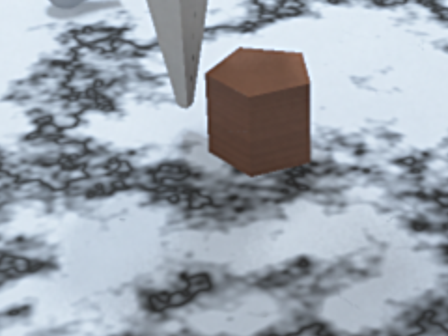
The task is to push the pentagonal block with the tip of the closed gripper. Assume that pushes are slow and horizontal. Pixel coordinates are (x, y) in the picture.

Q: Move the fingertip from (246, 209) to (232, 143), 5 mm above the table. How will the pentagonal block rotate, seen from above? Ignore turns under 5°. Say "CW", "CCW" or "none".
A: CW
